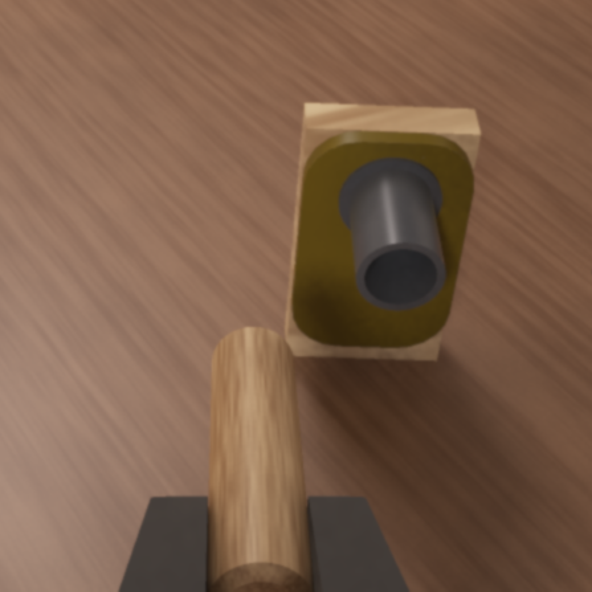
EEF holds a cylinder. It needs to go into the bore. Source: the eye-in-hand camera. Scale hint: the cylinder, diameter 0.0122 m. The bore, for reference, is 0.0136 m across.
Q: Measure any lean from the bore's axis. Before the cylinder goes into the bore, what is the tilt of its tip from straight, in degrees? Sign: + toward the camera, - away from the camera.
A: -14°
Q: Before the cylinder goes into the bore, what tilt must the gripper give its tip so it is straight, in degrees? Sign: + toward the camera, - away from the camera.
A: +14°
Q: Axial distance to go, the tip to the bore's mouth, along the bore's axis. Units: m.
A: 0.046 m
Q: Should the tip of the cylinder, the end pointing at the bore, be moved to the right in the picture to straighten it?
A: Yes
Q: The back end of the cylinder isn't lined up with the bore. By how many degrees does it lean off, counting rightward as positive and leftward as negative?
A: +2°
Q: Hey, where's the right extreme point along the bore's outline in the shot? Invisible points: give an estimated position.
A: (437, 274)
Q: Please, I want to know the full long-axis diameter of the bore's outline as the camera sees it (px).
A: 73
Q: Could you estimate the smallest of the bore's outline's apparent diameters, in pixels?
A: 54
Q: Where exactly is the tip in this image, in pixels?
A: (252, 358)
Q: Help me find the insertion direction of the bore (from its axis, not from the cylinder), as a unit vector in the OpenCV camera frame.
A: [0.01, -0.65, 0.76]
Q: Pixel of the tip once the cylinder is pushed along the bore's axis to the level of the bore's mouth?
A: (251, 175)
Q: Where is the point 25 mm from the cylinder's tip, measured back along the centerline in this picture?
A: (255, 452)
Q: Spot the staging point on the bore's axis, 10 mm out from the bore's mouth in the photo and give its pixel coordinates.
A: (405, 313)
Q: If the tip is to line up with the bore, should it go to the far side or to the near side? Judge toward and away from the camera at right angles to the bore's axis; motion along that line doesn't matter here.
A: Far side
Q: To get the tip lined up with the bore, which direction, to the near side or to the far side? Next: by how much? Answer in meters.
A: 0.026 m to the far side
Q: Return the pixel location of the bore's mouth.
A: (400, 277)
